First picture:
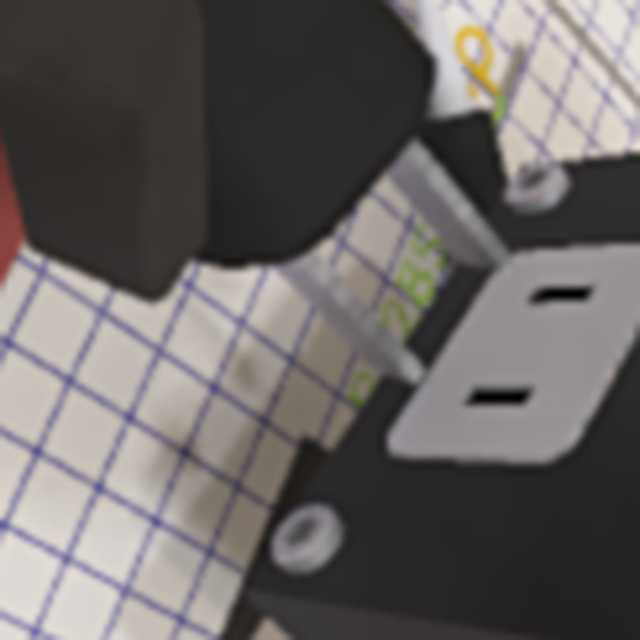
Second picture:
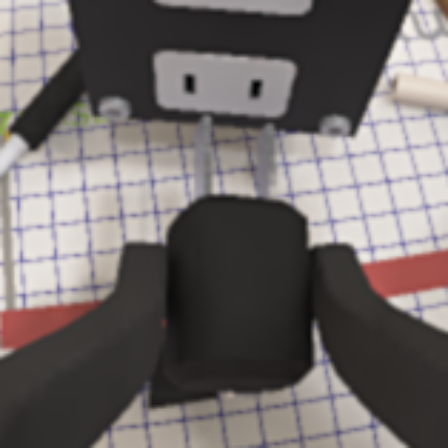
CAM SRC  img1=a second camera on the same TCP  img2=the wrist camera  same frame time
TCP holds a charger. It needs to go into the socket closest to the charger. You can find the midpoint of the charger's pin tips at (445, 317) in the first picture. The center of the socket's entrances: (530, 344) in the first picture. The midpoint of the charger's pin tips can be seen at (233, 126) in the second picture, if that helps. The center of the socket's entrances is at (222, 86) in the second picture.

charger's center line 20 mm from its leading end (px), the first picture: (303, 157)
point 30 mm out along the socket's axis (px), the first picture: (339, 77)
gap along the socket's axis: 6.2 mm
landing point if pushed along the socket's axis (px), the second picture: (235, 98)
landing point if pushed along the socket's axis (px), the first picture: (481, 366)

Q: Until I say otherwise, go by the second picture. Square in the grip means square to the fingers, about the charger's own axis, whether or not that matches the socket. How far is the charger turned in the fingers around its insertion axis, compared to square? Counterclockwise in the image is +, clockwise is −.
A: -15°

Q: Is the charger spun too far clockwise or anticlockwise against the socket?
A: clockwise

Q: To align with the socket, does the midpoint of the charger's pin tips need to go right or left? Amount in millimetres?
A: 2.6 mm left

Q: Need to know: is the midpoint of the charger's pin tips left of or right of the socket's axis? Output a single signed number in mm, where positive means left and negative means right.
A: -2.6

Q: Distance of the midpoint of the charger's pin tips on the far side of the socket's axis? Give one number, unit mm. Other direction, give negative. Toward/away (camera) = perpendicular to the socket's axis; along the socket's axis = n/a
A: 4.2

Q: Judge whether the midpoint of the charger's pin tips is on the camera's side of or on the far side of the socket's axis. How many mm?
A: 4.2 mm to the far side

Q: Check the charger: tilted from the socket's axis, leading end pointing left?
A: yes

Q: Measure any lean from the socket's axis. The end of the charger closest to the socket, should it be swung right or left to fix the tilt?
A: It should be swung right.
